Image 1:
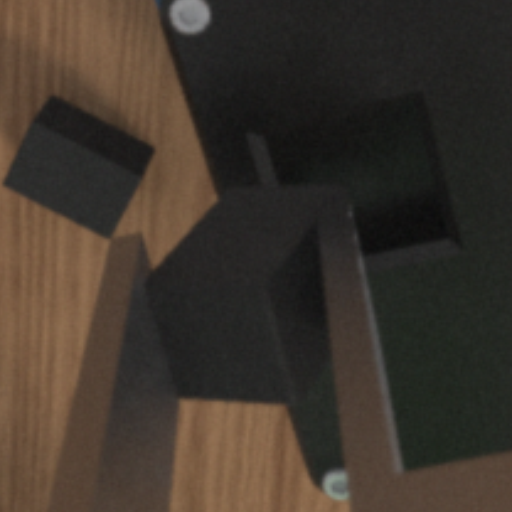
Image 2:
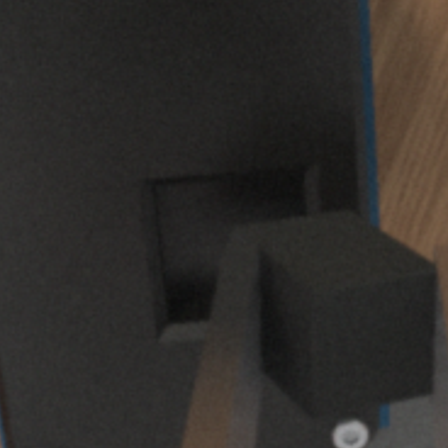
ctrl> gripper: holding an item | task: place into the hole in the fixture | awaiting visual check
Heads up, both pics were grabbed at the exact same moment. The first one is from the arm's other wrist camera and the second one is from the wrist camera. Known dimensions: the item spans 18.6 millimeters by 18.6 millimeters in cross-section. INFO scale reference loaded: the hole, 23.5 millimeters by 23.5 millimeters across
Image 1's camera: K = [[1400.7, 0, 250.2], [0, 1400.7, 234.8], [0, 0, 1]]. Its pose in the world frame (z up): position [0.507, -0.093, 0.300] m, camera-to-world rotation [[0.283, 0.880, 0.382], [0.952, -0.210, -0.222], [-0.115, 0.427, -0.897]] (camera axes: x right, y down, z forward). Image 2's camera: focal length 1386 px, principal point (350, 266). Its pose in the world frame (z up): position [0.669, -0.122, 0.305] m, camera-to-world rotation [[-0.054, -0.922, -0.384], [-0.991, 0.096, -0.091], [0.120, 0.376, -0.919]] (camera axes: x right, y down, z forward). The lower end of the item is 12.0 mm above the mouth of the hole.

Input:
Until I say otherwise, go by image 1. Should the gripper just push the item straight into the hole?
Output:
No. Tilt the item's tail end 17 deg right and 9 deg closer to the camera, pivoting on its tip. Twist it 4 deg counterclockwise, as seen from its tail end. Move the item 7.0 mm right and 3.5 mm closer to the camera. Then push it straight in.
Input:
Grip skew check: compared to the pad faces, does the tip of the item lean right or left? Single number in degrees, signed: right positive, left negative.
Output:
26
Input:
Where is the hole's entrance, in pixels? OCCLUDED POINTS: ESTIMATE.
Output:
(356, 193)
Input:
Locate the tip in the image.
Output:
(301, 239)
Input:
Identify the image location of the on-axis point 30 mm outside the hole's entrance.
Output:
(345, 282)
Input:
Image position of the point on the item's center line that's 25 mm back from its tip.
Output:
(229, 331)
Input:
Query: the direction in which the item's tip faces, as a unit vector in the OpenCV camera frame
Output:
[0.41, -0.49, 0.77]
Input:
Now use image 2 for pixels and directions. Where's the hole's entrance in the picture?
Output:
(235, 255)
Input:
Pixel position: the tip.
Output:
(291, 276)
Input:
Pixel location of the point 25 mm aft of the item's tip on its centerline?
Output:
(365, 334)
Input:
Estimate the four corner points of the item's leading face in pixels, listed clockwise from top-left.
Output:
(235, 229), (343, 212), (344, 320), (238, 340)
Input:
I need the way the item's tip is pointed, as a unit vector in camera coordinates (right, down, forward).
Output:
[-0.43, -0.31, 0.85]
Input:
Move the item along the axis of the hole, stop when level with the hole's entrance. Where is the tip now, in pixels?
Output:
(285, 247)
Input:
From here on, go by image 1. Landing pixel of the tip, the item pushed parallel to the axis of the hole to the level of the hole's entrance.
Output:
(307, 206)
